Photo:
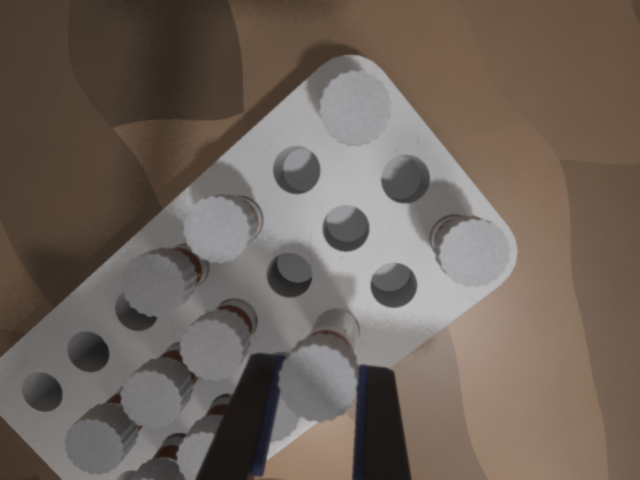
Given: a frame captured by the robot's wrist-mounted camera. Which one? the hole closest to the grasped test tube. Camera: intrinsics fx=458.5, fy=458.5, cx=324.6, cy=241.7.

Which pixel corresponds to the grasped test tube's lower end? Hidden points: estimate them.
[336, 330]

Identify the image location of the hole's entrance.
[336, 330]

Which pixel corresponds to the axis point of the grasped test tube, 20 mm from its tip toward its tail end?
[329, 349]

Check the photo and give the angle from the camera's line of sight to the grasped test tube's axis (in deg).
16.0

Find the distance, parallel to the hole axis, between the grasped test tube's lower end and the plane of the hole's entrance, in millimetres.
2 mm

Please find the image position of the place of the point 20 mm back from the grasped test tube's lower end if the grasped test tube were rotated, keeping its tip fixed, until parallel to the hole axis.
[333, 356]

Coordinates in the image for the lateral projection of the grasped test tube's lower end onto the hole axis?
[336, 332]

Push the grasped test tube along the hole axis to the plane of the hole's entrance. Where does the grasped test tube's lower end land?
[336, 328]

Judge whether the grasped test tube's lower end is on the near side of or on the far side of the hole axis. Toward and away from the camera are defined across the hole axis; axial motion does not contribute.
near side

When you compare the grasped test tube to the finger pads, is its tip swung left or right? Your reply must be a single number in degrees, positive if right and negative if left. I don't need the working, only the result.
3.5

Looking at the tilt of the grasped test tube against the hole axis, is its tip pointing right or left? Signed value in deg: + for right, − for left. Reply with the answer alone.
3.5

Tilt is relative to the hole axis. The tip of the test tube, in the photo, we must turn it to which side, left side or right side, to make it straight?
left

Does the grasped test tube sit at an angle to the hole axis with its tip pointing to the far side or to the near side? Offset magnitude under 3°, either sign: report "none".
far side

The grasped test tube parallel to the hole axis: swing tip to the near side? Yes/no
yes
